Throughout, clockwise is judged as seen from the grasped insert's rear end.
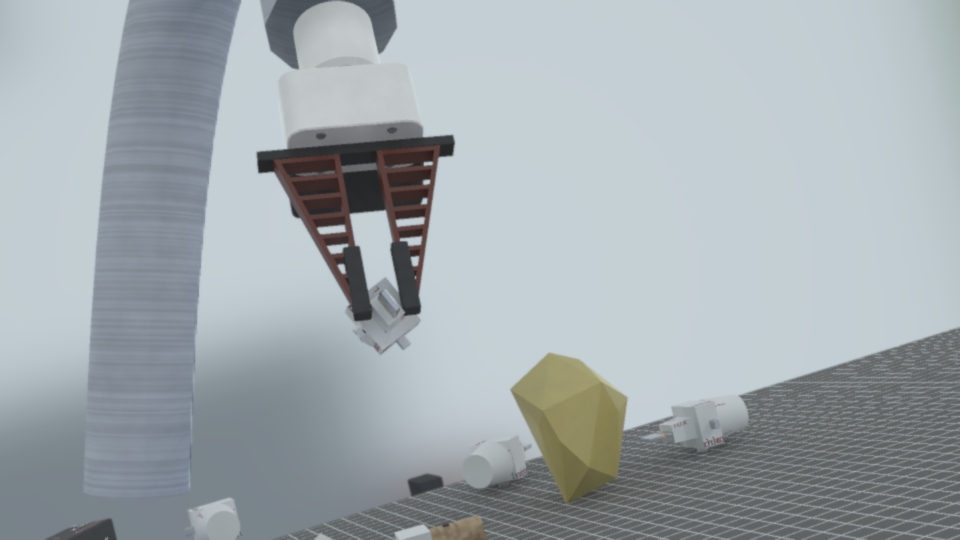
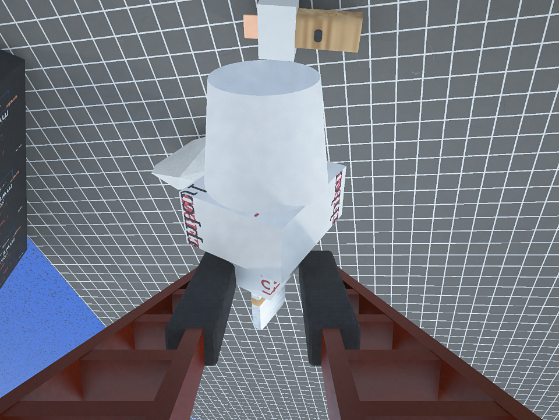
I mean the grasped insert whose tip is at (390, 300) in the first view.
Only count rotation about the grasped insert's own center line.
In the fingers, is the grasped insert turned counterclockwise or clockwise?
Clockwise
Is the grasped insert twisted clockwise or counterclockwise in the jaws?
Clockwise
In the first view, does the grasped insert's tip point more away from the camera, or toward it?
Toward
